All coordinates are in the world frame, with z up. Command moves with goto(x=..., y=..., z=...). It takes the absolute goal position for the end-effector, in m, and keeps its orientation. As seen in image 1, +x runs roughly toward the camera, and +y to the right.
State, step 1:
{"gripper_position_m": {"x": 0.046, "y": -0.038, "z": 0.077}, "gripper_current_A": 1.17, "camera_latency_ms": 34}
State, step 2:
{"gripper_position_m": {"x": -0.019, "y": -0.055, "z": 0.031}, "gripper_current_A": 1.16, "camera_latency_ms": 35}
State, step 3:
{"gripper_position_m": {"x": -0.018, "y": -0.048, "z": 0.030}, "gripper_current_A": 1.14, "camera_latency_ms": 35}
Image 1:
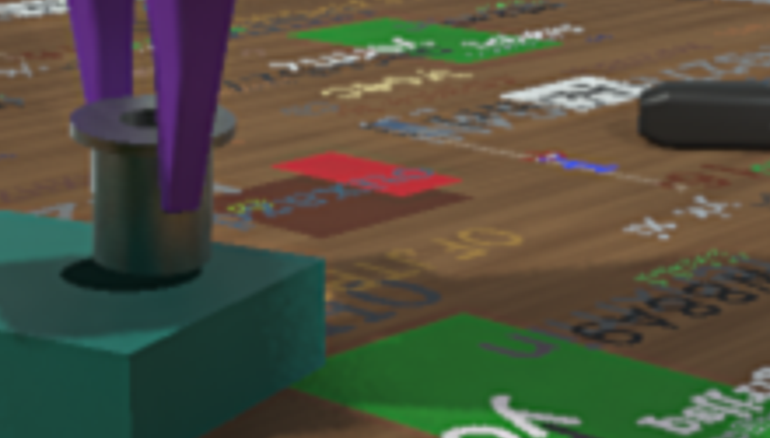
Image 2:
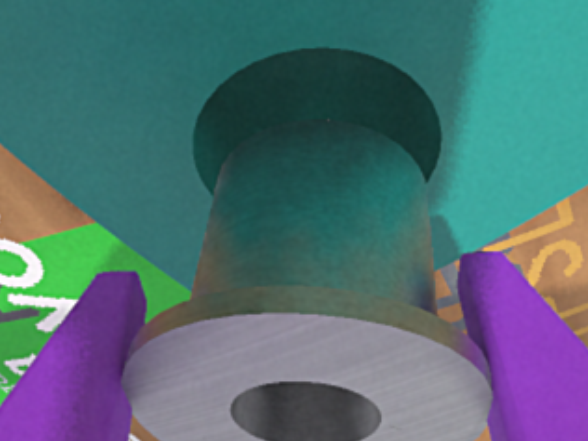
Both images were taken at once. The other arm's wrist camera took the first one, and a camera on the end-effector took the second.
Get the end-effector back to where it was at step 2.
goto(x=-0.019, y=-0.055, z=0.031)
